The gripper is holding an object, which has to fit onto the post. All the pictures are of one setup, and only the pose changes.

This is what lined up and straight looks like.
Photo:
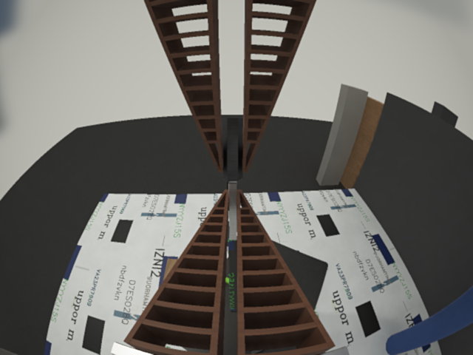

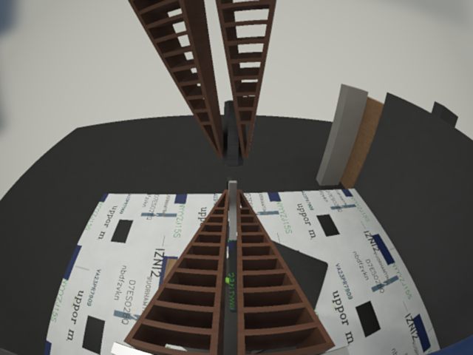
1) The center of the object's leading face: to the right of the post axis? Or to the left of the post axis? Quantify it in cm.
Right, 0.01 cm
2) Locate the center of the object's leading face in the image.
(232, 164)

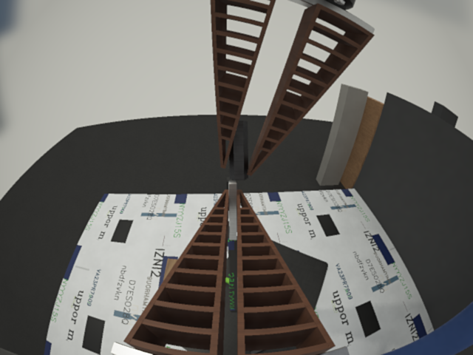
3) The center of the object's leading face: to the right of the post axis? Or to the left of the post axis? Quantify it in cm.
Right, 0.50 cm
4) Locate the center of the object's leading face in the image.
(239, 178)

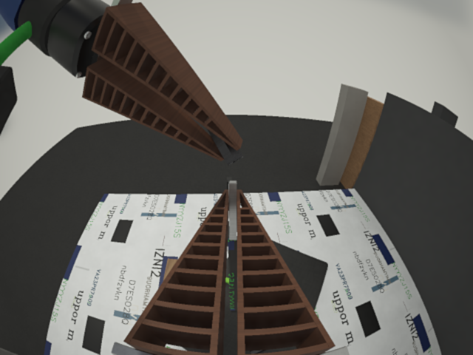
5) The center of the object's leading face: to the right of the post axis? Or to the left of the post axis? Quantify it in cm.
Right, 0.23 cm
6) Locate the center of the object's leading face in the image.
(235, 160)

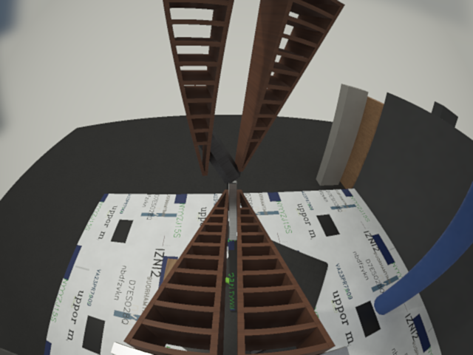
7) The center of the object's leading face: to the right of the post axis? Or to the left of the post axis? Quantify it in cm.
Right, 0.03 cm
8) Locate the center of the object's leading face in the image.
(233, 177)

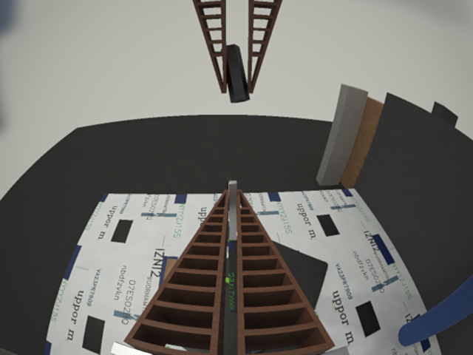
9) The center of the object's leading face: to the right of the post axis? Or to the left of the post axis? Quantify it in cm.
Right, 0.58 cm
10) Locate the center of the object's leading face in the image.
(240, 101)

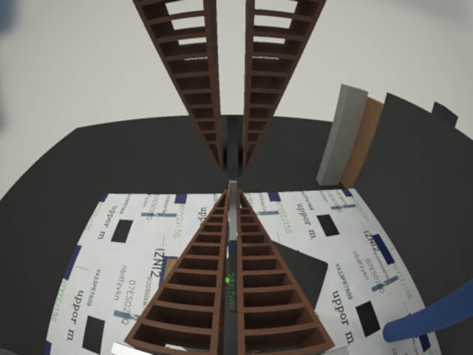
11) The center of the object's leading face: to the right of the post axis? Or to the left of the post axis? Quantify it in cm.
Right, 0.01 cm
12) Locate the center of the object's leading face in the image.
(232, 176)

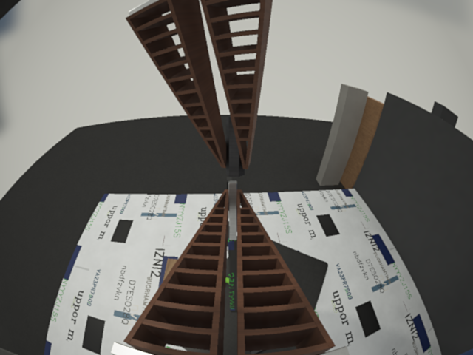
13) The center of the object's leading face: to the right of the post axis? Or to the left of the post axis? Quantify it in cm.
Right, 0.20 cm
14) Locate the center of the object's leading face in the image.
(235, 174)
